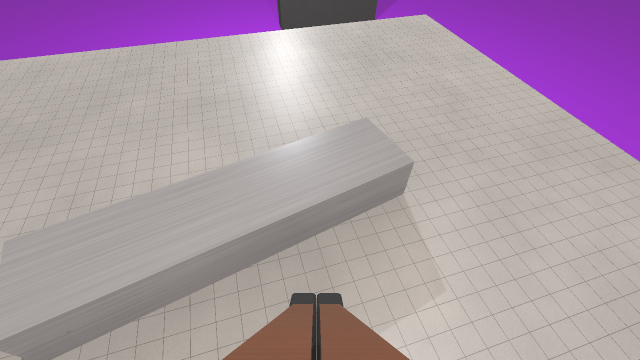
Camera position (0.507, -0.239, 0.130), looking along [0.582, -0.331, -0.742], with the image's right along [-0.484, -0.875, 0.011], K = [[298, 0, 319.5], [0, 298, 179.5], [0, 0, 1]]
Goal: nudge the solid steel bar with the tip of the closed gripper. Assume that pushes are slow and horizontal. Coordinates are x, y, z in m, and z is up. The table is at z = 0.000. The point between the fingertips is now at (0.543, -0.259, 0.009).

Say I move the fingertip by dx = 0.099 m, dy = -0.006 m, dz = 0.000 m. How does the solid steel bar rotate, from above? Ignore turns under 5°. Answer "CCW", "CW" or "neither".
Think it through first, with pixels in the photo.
The push goes from (316, 307) to (246, 152).
In the photo, it goes mostly up.
The center of mass is at (239, 213). Projected to the push's height, it's at (241, 217).
The push's line passes right of the center of mass.
Pushing up, right of the center of mass, turns it counterclockwise.
Answer: CCW
